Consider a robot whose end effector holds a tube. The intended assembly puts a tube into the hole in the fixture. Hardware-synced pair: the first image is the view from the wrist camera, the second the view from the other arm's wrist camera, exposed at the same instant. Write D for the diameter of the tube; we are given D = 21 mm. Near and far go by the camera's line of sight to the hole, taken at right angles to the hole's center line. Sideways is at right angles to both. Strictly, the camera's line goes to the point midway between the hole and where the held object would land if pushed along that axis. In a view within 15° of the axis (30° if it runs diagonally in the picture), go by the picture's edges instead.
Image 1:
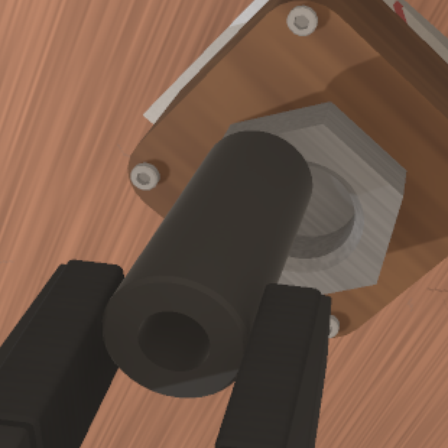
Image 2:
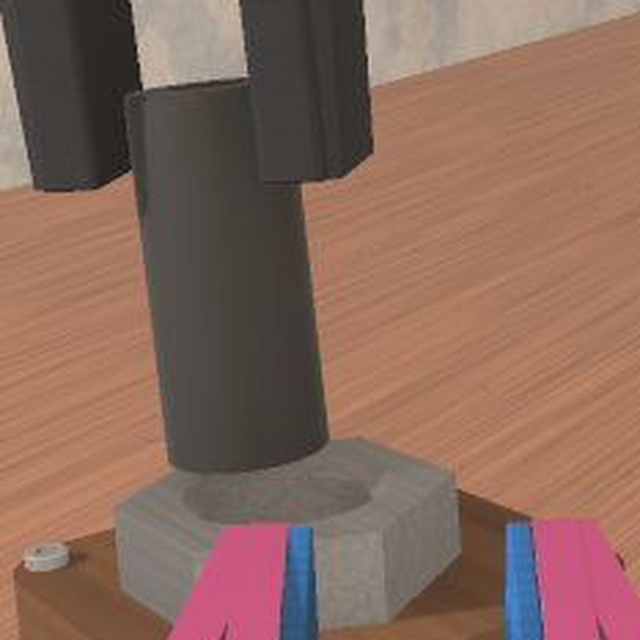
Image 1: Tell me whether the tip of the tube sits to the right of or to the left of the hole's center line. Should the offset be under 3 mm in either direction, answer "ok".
Left
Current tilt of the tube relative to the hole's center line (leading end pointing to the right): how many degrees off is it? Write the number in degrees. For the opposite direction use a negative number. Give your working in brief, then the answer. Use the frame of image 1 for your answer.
Leading end at (257, 180)
30 mm back along its center line: (210, 271)
If it were straight, that would be at (215, 272)
The difference has a component of 5.5 px to the left
At about 6.46 px/mm, that's 5.5 / 6.46 = 0.9 mm
Its back end leans asin(0.9 / 30) = 2° that way, so its leading end points to the right
=> 2
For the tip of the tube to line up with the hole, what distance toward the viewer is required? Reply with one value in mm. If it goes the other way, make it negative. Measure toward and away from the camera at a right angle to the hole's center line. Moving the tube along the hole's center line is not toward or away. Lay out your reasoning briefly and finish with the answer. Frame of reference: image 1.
Image 1: leading end at (257, 180), hole at (299, 218)
Image 2: leading end at (248, 447), hole at (285, 489)
Let g be the gap along the axis, d the offset away from image 1's camera, and s the offset to the right in image 1
s ≈ -9.9 mm
In image 1 it looks -4.2 mm out along the axis: 0.54 g + 0.84 d + 0.05 s = -4.2
In image 2 it looks 5.7 mm out along the axis: 0.95 g - 0.25 d - 0.2 s = 5.7
Solving: g = 2.4 mm, d = -5.9 mm
=> -5.9
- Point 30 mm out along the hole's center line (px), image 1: (267, 313)
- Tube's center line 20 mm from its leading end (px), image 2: (230, 295)
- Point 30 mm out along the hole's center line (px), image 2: (264, 248)
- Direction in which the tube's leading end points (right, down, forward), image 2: [0.11, 0.99, 0.10]
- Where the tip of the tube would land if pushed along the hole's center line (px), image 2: (250, 465)
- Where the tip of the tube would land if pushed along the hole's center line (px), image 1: (260, 174)
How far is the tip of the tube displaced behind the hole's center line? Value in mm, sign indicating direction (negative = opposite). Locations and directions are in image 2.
10.9
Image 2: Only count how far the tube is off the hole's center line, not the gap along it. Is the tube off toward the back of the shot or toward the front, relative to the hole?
Toward the back
